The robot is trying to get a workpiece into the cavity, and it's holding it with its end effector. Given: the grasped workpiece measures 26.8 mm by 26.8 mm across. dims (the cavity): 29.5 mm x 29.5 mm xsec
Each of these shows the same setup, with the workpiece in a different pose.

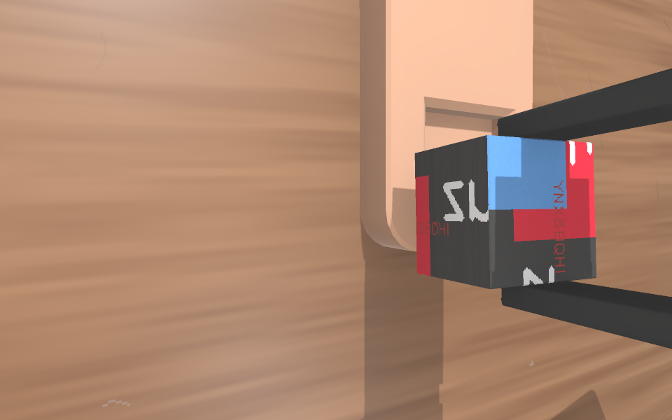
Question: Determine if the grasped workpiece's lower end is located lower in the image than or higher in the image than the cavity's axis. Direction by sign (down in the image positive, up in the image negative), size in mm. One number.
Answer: 11.8
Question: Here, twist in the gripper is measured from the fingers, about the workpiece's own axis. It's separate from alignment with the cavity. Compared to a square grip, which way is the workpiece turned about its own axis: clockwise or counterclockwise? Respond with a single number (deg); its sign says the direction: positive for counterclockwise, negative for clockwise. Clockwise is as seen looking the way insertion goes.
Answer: 0
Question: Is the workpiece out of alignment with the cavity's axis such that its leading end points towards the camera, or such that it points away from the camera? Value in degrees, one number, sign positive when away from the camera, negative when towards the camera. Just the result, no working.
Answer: 5
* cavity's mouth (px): (472, 165)
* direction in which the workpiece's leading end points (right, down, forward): [-0.38, 0.02, 0.92]
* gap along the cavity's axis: 10.5 mm

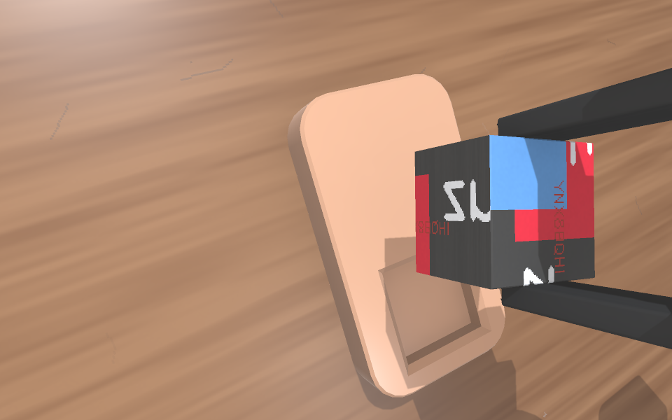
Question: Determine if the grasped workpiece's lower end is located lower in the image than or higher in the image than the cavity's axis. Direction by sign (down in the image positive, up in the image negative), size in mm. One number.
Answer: -25.0
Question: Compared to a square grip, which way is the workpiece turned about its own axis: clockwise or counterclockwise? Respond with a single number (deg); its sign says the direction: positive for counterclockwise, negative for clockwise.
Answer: 0
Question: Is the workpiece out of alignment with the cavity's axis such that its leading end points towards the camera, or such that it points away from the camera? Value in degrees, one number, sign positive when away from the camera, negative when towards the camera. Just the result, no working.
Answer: -1
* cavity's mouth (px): (438, 302)
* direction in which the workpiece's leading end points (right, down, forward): [-0.40, 0.01, 0.92]
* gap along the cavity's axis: 28.3 mm

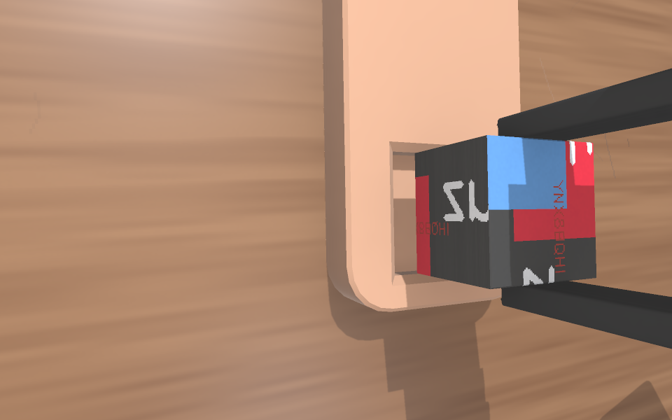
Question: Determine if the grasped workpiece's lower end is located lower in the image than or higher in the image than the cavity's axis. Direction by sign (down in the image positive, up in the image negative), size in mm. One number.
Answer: 0.0
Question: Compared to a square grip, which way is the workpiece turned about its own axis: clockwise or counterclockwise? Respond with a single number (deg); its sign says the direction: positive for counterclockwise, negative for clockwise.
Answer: 0
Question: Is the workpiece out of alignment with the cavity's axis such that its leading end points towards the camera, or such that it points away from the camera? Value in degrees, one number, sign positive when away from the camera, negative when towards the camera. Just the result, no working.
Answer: 0
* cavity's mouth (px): (449, 212)
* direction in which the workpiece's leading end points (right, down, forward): [-0.38, 0.02, 0.92]
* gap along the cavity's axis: 5.1 mm

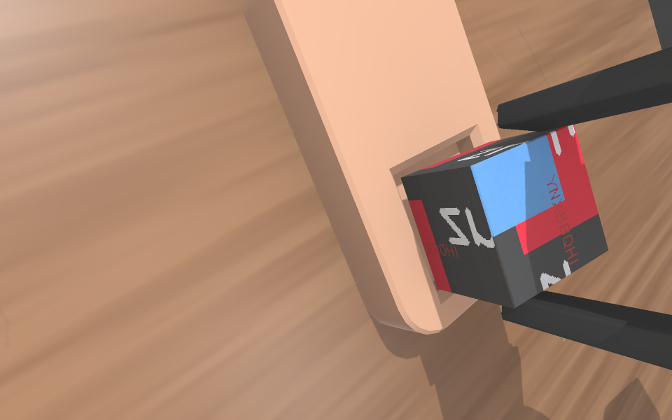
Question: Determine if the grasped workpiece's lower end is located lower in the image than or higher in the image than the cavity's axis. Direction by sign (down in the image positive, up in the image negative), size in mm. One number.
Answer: 1.1
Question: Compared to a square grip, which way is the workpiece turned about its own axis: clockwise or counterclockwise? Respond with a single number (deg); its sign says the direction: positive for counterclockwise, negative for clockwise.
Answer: 20
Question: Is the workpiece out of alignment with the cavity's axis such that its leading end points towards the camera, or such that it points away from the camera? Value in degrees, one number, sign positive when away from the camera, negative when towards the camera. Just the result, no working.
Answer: 11
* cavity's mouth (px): (460, 208)
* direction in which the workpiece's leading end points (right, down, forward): [-0.38, 0.02, 0.92]
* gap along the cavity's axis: 2.7 mm

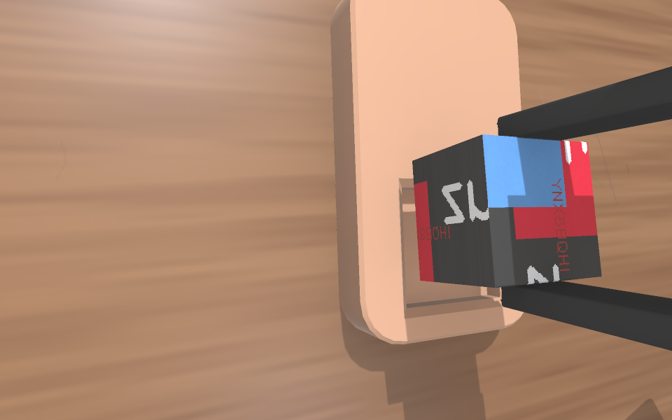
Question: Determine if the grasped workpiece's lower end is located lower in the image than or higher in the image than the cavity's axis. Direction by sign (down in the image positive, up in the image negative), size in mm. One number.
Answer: -6.4
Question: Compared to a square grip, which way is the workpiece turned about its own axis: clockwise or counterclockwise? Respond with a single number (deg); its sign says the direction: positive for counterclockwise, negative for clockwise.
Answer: 0
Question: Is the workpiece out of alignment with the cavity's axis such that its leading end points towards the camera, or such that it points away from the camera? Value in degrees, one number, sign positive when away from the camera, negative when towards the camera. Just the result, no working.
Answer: 0
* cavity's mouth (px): (458, 244)
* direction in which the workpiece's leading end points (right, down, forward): [-0.38, 0.10, 0.92]
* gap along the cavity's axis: 7.3 mm
